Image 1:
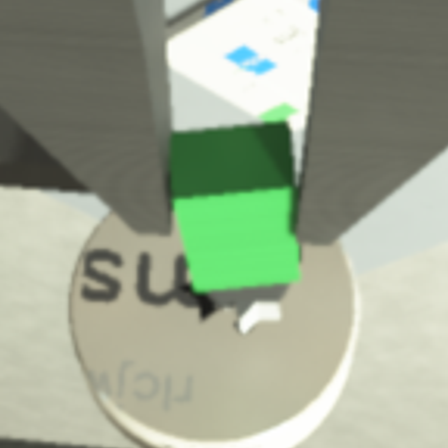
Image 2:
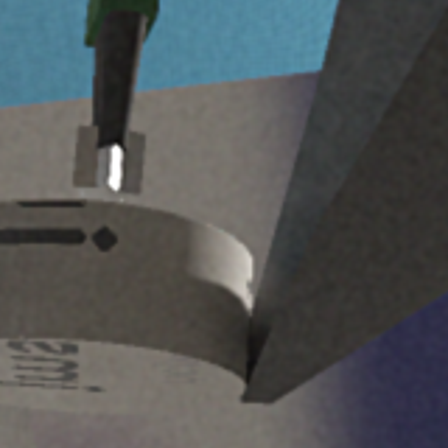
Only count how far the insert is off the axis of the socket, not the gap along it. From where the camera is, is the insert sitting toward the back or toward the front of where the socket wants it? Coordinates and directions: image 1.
front

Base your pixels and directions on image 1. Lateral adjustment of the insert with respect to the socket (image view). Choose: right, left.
Left

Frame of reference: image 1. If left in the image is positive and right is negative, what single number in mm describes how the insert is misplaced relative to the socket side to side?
-4.9 mm

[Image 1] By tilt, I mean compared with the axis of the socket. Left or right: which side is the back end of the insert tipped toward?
Left

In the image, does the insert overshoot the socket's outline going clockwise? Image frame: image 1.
No.

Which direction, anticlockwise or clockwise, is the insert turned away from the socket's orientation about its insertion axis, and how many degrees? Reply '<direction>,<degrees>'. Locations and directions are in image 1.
anticlockwise,9

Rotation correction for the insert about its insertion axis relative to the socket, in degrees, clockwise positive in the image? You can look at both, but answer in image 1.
+9
